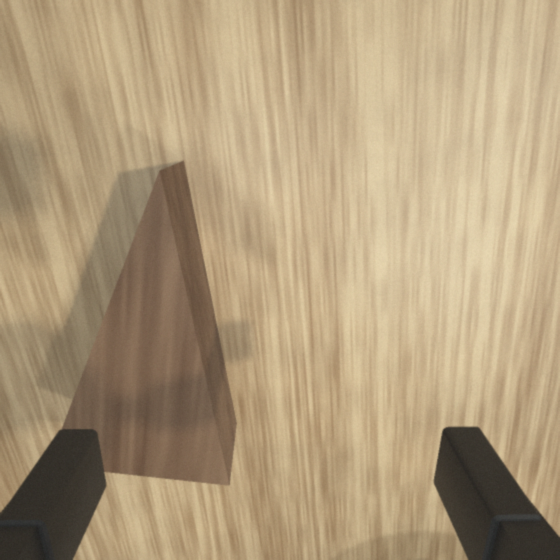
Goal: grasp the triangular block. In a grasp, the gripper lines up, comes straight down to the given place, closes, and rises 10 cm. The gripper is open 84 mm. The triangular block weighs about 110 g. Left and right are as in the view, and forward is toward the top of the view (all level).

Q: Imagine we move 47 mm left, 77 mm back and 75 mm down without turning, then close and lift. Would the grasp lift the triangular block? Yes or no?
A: No
